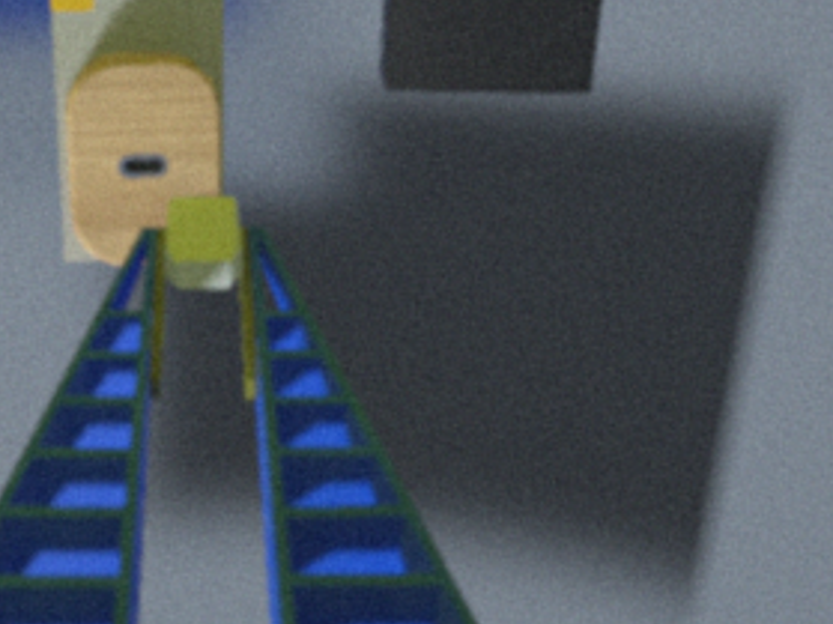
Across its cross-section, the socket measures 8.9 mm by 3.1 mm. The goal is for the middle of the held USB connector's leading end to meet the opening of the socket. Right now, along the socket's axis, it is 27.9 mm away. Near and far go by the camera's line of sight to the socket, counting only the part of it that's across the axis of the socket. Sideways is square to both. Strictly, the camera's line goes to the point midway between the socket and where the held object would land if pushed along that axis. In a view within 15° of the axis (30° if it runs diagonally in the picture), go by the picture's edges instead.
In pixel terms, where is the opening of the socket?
x=143, y=166
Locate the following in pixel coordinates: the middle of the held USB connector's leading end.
x=202, y=200
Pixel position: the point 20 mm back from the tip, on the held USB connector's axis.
x=203, y=236
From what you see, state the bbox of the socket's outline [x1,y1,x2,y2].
[123, 158, 163, 173]
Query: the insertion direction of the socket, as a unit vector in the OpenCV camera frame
[-0.14, -0.31, 0.94]
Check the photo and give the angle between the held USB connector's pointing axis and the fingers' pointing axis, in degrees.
15.5
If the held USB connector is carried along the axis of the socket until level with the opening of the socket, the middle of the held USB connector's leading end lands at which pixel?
x=185, y=164
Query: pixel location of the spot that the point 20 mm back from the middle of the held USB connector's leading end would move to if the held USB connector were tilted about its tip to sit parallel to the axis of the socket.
x=218, y=234
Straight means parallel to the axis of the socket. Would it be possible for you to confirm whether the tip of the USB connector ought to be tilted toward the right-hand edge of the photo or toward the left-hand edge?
It ought to be tilted toward the left-hand edge.
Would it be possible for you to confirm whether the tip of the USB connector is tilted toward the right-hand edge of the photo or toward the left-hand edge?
It is tilted toward the right-hand edge.
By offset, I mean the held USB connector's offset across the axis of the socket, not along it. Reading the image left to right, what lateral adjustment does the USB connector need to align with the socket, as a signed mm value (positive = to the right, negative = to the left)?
-9 mm
